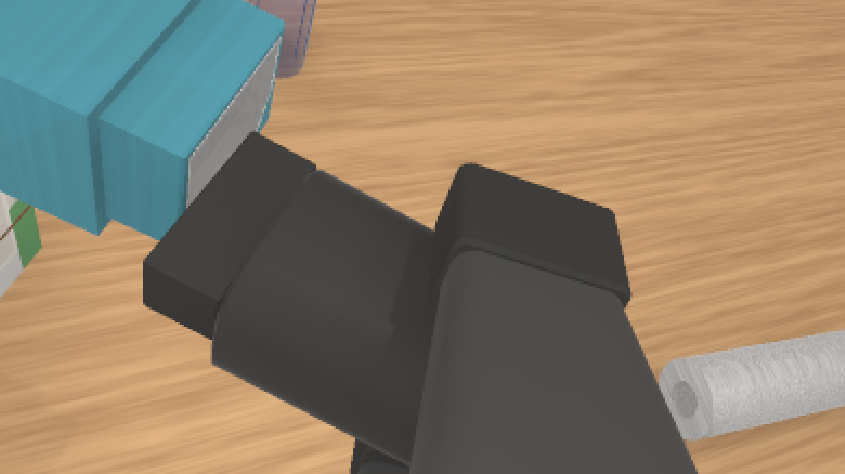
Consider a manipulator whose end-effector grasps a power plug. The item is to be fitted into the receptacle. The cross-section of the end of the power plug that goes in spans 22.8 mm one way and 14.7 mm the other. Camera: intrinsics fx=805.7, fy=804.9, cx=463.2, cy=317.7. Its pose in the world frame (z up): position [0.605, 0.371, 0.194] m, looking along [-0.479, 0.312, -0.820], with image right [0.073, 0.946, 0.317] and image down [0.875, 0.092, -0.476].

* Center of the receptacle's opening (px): (232, 136)
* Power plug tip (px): (197, 228)
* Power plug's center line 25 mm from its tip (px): (383, 326)
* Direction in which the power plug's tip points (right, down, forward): [-0.88, -0.47, -0.07]
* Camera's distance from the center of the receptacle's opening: 11.0 cm
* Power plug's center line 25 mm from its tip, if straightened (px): (387, 317)
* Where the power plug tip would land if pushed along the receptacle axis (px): (176, 218)
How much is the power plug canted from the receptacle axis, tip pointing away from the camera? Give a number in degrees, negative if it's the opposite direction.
2
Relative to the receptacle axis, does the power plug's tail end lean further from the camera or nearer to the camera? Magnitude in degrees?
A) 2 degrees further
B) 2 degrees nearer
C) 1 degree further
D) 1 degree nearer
B
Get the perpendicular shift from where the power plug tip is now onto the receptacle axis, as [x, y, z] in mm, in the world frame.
[-13.4, 5.6, 0.7]
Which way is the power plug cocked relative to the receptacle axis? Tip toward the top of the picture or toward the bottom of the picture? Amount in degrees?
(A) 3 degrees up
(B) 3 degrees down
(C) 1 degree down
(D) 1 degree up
A
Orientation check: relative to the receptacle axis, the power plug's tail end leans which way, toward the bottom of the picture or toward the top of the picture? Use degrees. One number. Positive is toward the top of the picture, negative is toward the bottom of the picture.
-3
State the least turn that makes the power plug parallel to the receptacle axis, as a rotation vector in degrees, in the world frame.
[0, 0, 3]
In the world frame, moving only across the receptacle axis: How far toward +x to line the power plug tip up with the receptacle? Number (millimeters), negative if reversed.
-13
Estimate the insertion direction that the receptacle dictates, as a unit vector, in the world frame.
[-0.39, -0.92, 0.00]
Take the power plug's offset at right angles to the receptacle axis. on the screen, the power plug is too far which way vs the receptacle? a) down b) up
a
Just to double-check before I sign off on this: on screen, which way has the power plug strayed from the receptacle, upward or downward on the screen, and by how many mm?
Downward, 12 mm
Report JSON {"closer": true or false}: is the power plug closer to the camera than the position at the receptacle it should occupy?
{"closer": true}
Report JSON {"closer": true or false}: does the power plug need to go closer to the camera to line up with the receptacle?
{"closer": false}
